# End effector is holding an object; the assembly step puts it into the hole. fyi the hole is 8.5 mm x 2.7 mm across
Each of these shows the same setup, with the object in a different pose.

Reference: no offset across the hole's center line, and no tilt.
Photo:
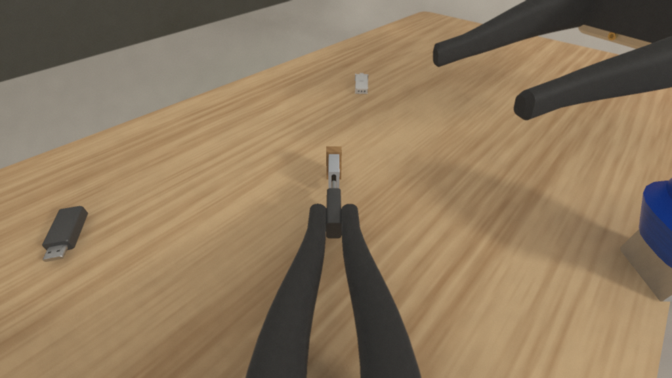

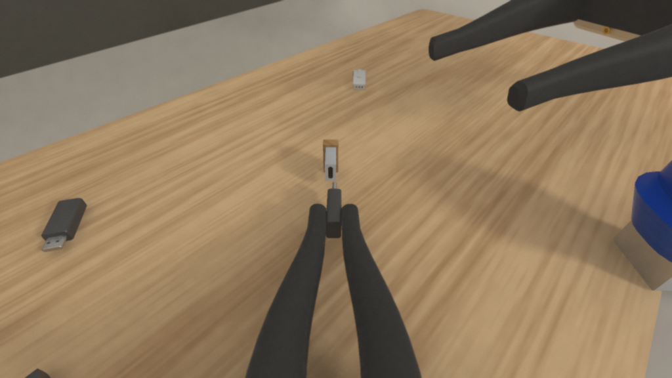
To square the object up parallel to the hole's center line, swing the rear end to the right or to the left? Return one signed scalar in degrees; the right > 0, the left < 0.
1

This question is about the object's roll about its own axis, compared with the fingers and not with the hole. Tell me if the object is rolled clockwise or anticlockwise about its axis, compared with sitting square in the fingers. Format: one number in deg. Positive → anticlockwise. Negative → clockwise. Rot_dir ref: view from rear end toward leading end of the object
0

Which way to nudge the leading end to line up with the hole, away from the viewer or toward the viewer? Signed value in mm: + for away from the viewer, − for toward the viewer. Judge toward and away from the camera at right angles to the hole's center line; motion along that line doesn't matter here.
-2.6
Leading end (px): (334, 187)
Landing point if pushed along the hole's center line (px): (334, 176)
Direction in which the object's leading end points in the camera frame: [0.02, -0.66, 0.75]

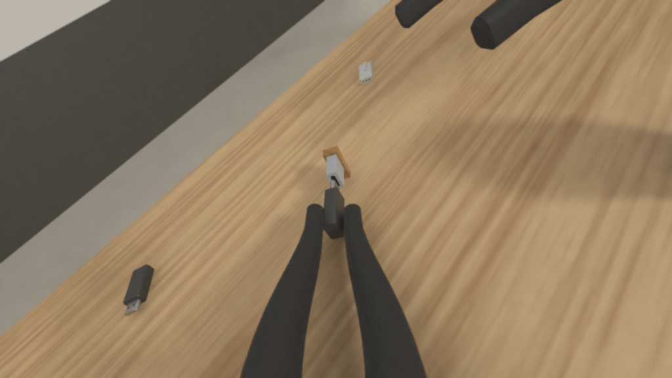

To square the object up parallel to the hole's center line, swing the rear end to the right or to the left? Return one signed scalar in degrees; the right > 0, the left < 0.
2

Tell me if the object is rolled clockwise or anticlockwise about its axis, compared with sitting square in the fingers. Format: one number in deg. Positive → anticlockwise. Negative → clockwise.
25

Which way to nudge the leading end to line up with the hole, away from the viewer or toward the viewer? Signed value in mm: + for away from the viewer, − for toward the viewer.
0.0
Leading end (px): (335, 185)
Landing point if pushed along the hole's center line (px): (335, 181)
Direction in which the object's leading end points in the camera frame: [0.03, -0.72, 0.69]

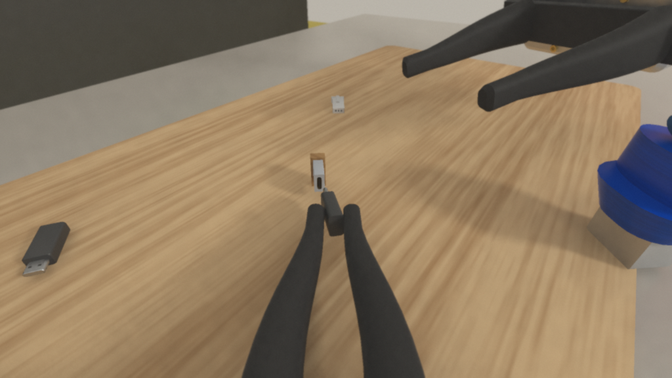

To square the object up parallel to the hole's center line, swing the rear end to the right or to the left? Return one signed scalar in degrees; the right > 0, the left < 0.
-7

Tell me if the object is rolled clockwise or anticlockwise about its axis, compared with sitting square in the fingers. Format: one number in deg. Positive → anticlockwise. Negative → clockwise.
1

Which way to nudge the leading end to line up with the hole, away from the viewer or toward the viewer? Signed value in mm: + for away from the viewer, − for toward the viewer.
0.2
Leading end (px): (325, 194)
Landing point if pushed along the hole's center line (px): (324, 182)
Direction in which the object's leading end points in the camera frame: [-0.20, -0.47, 0.86]

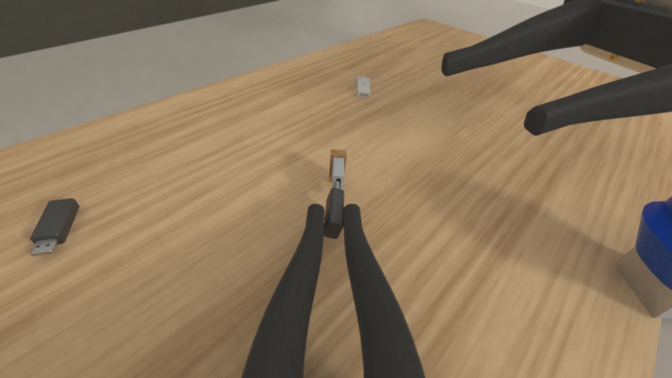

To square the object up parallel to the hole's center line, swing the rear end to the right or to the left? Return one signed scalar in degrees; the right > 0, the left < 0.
2

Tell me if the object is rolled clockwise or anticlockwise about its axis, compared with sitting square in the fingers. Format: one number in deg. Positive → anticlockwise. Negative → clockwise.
-17

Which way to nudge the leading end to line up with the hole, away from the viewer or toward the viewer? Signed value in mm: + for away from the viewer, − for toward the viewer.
0.2
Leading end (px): (335, 186)
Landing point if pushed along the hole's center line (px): (335, 183)
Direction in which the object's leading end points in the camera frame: [0.04, -0.68, 0.73]

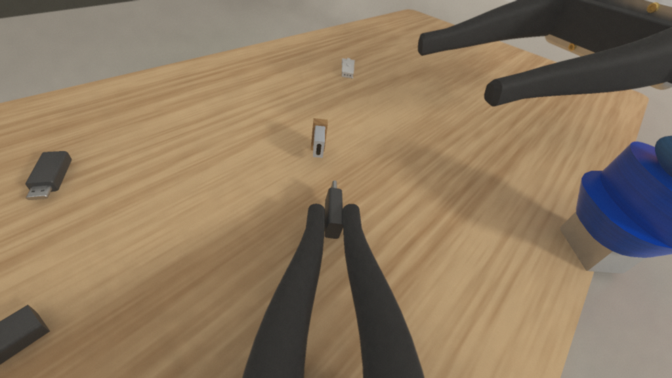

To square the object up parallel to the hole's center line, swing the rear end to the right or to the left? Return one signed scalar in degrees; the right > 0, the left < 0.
0

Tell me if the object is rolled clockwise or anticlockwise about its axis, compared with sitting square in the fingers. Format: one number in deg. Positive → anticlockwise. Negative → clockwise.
-13

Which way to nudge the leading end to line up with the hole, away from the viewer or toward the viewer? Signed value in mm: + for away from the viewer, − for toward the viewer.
-3.5
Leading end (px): (333, 185)
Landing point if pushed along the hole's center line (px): (333, 154)
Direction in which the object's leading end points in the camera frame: [-0.01, -0.70, 0.71]

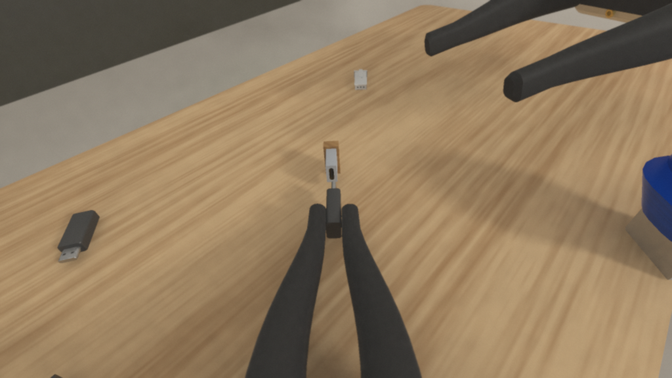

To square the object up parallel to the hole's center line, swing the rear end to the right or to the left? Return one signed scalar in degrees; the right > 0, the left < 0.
0

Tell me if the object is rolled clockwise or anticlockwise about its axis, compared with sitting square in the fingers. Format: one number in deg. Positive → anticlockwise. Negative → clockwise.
2

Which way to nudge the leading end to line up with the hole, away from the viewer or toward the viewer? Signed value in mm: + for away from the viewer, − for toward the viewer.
-0.9
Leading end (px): (333, 186)
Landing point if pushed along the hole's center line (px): (333, 175)
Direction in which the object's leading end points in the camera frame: [0.00, -0.68, 0.74]

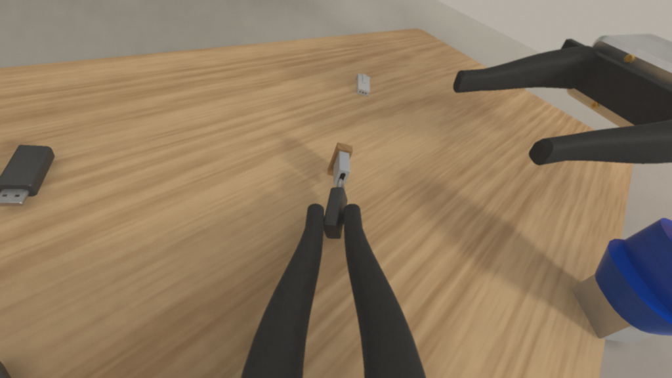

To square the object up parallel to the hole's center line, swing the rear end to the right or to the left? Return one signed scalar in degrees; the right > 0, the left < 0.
9

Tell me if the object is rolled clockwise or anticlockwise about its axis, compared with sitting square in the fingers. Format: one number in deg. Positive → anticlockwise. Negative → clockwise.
13

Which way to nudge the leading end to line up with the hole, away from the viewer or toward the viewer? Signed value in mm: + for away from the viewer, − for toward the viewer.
0.1
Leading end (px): (341, 183)
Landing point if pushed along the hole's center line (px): (341, 178)
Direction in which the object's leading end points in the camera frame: [0.16, -0.75, 0.64]
